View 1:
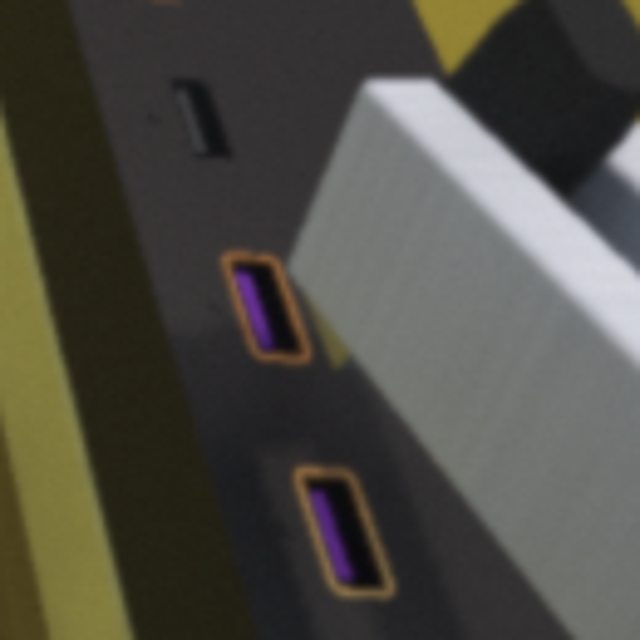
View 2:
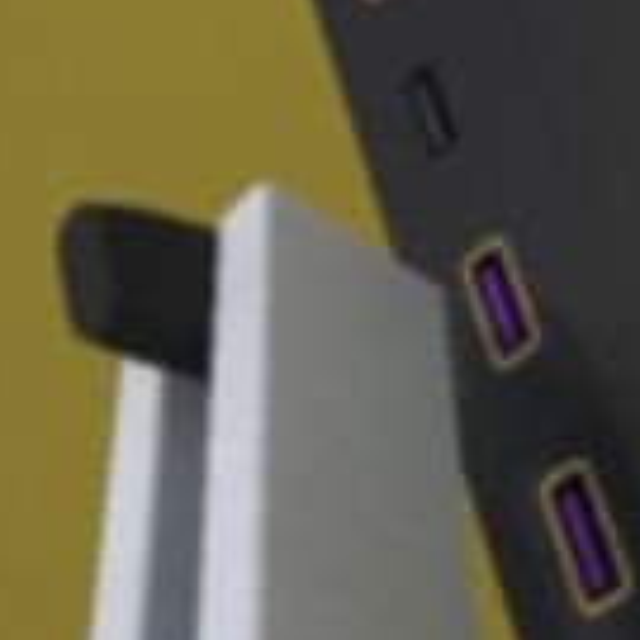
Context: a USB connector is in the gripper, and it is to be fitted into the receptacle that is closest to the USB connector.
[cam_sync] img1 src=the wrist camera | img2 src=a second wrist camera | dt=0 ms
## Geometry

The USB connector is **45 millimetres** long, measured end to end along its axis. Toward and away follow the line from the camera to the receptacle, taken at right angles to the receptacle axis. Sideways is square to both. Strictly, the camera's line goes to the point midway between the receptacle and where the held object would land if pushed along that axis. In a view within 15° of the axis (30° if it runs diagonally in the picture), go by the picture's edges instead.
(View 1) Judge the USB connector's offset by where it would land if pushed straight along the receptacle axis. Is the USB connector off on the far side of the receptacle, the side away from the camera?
No
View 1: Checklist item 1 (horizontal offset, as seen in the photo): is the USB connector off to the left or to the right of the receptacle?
Right
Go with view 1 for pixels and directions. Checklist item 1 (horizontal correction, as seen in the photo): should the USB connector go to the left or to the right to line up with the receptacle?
Left
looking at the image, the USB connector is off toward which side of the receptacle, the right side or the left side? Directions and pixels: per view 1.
the right side
